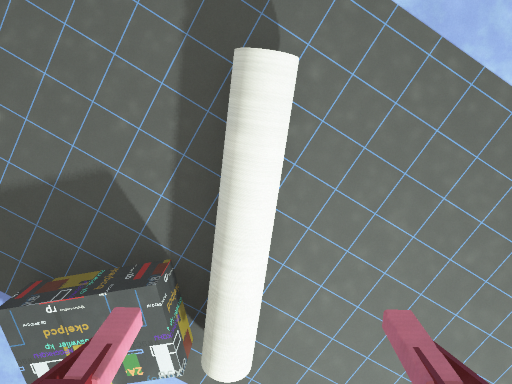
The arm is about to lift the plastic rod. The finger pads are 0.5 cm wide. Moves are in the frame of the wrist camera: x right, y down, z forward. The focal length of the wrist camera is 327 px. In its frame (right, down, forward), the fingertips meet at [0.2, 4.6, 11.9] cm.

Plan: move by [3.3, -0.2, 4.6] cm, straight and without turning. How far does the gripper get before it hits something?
All the way

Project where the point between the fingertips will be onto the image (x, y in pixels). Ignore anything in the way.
[325, 278]

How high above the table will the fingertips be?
5.4 cm
